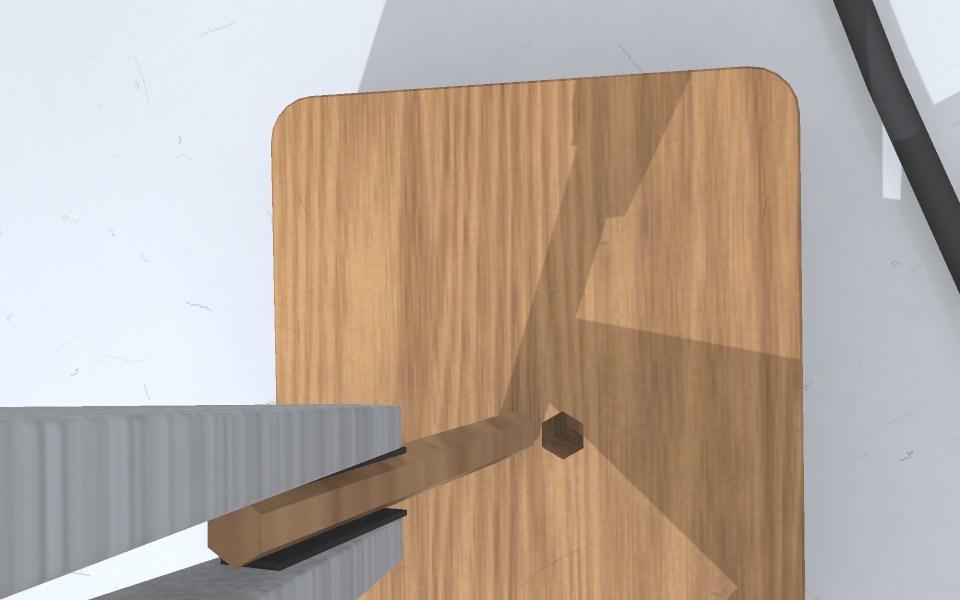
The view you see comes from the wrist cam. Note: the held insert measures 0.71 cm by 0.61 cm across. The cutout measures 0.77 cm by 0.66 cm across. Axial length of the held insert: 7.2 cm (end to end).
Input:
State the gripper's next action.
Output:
Swing the held insert's rear end 8° right, pivoting on its tip. Shift the held insert 7.4 mm right. Then push it straight in.
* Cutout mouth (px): [562, 435]
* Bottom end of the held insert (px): [515, 432]
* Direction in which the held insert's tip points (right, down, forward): [0.39, -0.01, 0.92]
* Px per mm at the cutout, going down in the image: 6.3
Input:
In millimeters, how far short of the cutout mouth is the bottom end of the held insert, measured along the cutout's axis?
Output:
Unclear from nearly end-on: roughly 0 to 8 mm. A look from the side would settle it.
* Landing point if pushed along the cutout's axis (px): [516, 432]
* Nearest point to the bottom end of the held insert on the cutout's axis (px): [561, 436]
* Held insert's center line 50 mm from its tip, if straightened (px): [415, 500]
